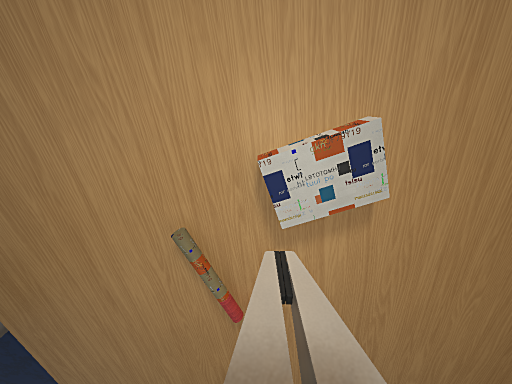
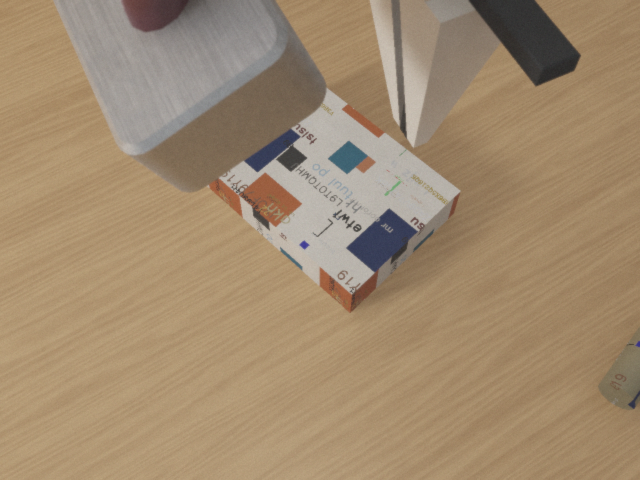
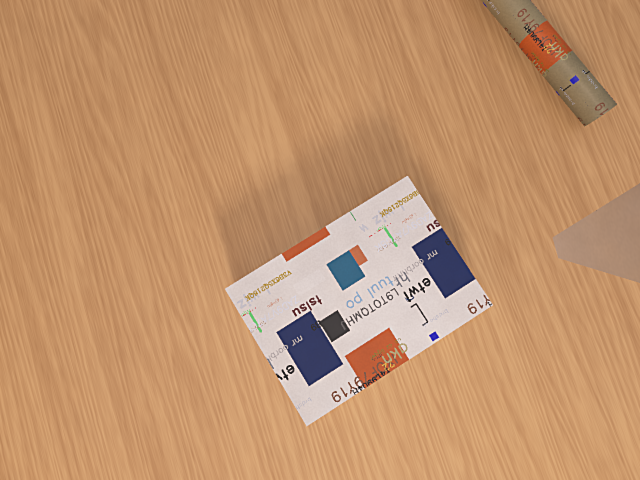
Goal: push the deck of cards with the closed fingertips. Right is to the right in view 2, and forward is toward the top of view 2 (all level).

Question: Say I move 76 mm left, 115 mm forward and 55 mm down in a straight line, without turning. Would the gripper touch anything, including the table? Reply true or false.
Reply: false
